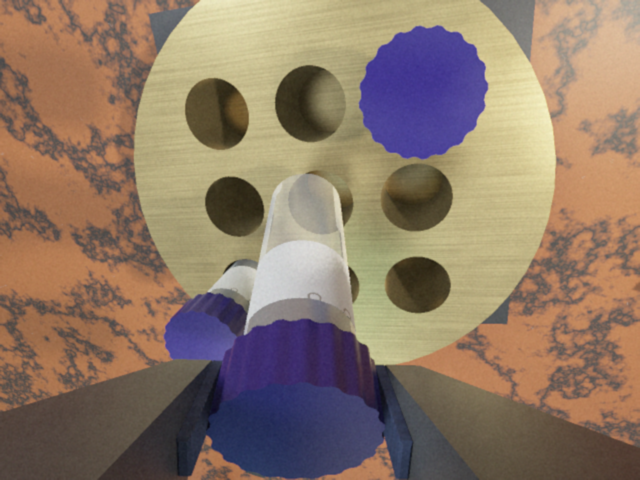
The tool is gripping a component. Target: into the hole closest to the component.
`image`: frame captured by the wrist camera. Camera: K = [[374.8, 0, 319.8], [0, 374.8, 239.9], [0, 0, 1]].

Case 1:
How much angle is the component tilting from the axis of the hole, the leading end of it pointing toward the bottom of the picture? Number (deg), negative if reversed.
-12
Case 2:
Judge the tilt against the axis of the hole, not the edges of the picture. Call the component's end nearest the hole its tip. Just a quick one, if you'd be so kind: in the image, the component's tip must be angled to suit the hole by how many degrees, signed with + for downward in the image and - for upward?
+12°
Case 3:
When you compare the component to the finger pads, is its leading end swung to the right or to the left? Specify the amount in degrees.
0°
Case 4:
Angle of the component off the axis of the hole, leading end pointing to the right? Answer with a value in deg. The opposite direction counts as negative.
-12
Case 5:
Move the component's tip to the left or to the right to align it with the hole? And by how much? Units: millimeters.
1.0 mm right
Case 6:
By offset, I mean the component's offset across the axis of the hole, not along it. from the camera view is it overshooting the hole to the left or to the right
to the left
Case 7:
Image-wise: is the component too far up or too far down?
Too far up
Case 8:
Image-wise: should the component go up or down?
Down
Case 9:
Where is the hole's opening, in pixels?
(320,203)
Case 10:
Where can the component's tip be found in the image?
(305,204)
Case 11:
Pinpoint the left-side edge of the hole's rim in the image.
(288,201)
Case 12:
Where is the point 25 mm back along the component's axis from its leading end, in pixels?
(304,242)
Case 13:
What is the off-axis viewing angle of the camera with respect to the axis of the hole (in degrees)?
20
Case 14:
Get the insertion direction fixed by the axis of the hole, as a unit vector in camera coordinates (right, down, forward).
[0.19, -0.37, 0.91]
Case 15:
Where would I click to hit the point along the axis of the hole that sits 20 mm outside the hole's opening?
(310,217)
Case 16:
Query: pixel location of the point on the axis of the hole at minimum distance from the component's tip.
(308,220)
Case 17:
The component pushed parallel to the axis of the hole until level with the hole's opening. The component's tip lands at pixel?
(317,189)
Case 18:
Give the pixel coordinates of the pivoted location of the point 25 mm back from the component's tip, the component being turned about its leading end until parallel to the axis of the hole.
(287,226)
